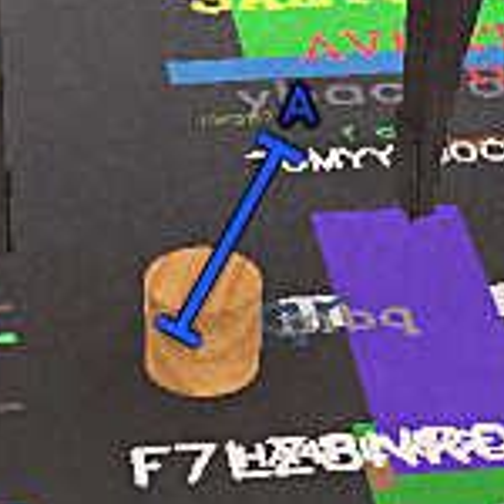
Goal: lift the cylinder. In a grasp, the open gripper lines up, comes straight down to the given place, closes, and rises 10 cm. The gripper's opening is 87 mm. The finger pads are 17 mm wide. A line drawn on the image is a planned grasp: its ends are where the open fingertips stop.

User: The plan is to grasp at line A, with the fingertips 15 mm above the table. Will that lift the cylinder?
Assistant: No
